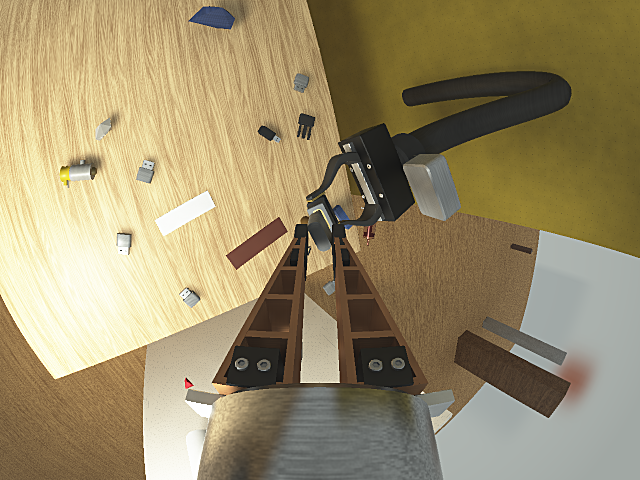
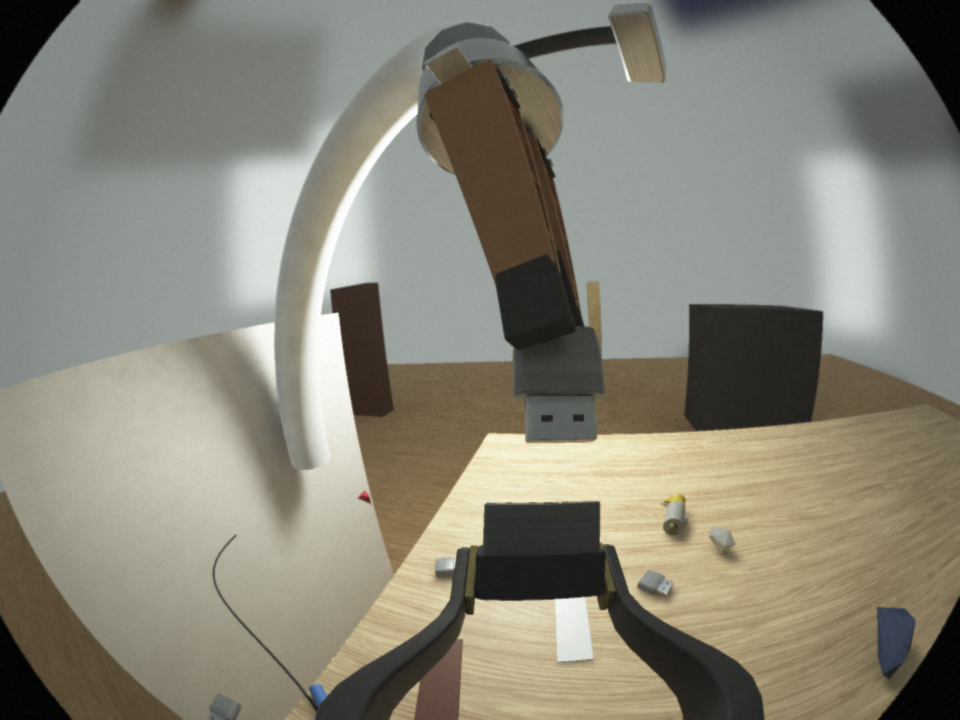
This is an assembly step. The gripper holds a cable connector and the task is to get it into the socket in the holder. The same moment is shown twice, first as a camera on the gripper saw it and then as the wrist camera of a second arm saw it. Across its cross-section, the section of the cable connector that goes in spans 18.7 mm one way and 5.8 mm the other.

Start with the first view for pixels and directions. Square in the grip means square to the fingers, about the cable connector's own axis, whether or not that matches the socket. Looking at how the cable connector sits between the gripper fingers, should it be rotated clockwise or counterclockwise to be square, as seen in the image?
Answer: Clockwise
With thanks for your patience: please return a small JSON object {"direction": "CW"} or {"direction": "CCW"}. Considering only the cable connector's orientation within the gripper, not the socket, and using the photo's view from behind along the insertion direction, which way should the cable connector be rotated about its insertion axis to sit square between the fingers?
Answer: {"direction": "CW"}
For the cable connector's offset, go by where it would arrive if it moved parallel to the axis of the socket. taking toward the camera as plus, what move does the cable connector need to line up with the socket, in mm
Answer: -6.3 mm
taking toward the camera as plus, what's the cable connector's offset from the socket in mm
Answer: +6.3 mm
